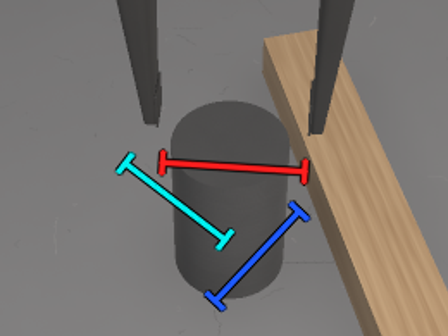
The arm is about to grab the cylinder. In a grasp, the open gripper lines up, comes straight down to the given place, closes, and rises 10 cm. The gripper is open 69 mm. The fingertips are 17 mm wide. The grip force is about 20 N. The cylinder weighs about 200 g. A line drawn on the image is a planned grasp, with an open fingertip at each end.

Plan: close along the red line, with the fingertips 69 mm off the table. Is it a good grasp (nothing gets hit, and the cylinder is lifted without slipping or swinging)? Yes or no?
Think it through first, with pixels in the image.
Open fingertips: [162, 162] and [304, 171]
Way in: clear.
The fingers overlap it by 18 mm from their tips.
Width at the pads: 56 mm
Once gripped, the pads press on it head-on.
Weight: about 200 g
Center of mass: [229, 201], 1 mm horizontally from the middle of where it's gripped
The pads can hold that.
Answer: Yes
